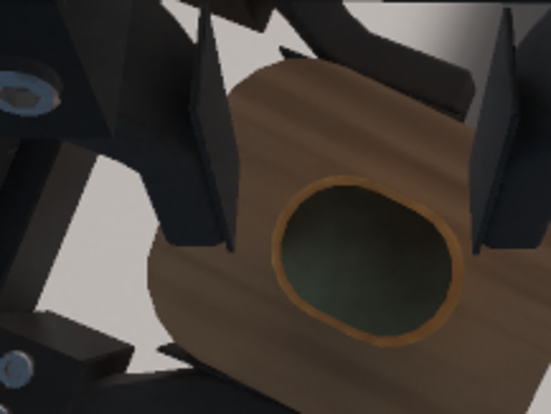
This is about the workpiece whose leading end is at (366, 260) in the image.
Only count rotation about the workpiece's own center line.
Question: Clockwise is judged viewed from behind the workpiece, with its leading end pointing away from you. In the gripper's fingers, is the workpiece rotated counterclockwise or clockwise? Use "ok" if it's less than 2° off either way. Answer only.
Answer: counterclockwise

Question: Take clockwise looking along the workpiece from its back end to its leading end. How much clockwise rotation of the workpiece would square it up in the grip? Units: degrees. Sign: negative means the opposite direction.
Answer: 4

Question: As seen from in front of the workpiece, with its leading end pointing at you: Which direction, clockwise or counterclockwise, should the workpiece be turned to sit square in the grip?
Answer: counterclockwise

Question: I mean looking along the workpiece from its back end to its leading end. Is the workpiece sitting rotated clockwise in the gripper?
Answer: no
